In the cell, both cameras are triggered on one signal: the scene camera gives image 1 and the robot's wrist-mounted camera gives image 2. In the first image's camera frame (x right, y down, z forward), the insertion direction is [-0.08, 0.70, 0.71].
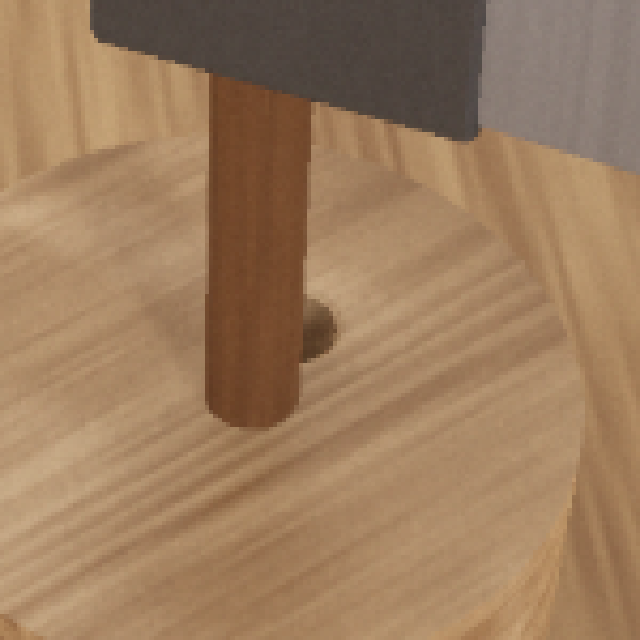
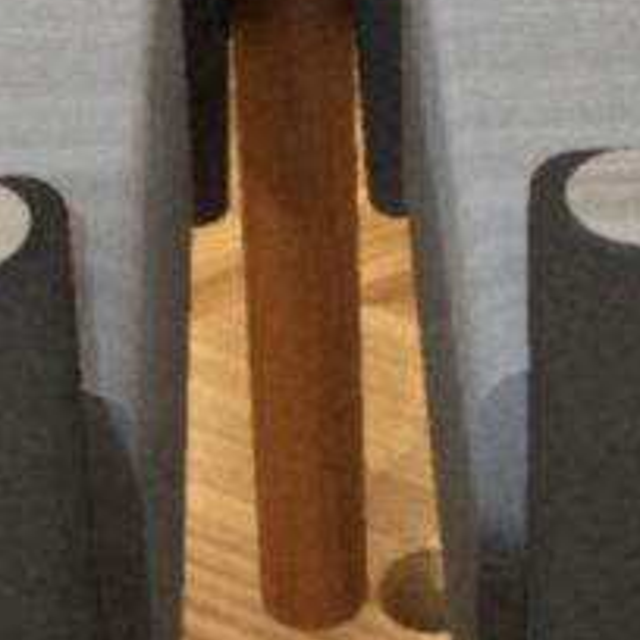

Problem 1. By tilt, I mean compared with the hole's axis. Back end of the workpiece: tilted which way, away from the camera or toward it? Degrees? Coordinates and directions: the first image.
Away from the camera, 2°

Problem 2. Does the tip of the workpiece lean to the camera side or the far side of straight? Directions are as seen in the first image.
It leans to the camera side, by 2°.

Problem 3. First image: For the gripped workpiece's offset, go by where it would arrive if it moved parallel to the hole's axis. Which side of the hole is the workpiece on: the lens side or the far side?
the lens side

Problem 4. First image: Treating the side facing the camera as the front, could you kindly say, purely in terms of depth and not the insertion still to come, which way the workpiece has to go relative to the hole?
Toward the back

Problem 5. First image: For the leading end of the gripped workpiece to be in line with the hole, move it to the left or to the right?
right

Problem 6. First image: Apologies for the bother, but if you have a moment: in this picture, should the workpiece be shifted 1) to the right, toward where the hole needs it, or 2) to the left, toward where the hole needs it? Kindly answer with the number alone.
1
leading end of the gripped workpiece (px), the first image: [252, 393]
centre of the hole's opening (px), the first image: [288, 323]
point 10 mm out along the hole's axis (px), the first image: [296, 222]
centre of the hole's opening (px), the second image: [433, 584]
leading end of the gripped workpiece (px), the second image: [314, 590]
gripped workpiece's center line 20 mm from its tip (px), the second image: [304, 327]
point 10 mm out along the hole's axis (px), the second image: [429, 462]
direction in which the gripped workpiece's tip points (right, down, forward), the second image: [0.01, 0.88, 0.47]
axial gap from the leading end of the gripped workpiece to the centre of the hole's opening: 0.3 mm
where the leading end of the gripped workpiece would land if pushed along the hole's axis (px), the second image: [314, 593]
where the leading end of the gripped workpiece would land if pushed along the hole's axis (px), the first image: [251, 396]
